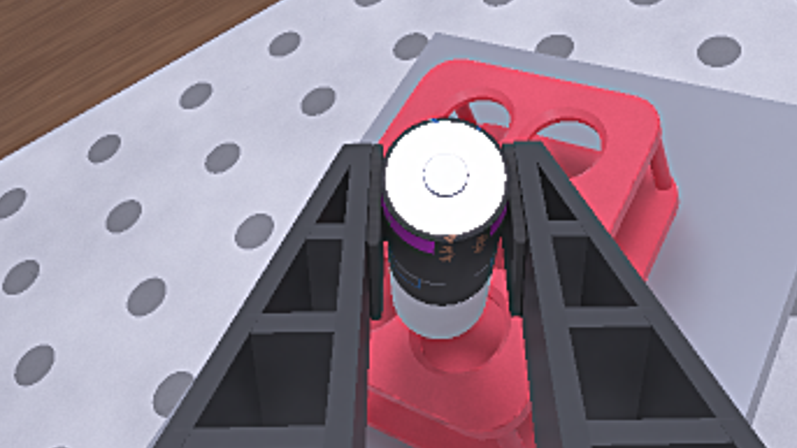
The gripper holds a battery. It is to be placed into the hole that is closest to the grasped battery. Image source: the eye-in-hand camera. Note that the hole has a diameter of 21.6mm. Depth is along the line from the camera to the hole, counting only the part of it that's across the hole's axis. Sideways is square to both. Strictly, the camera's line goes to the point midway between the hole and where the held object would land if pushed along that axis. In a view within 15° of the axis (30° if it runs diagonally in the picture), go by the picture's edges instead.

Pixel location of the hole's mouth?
(459, 325)
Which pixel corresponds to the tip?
(439, 290)
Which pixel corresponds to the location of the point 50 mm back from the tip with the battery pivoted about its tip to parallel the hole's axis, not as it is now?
(359, 150)
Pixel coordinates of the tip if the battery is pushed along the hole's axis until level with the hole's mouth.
(469, 343)
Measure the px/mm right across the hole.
4.2
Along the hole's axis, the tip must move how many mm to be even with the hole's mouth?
23.8 mm
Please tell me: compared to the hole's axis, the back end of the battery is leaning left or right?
right
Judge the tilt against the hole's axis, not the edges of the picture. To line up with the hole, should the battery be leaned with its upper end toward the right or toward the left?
Its upper end should be leaned toward the left.
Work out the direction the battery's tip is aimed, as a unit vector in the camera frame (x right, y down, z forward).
[-0.01, 0.51, 0.86]
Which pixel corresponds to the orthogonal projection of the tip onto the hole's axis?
(429, 272)
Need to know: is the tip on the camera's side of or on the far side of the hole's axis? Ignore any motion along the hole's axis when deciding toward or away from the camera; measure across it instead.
camera's side
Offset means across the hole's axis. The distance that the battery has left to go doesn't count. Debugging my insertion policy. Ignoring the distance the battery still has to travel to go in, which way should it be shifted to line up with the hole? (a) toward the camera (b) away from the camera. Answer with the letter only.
b
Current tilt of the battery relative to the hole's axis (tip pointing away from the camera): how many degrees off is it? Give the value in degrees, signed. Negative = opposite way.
24
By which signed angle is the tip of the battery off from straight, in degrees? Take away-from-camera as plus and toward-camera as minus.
+24°
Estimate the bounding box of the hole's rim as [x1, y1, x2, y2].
[417, 285, 502, 368]
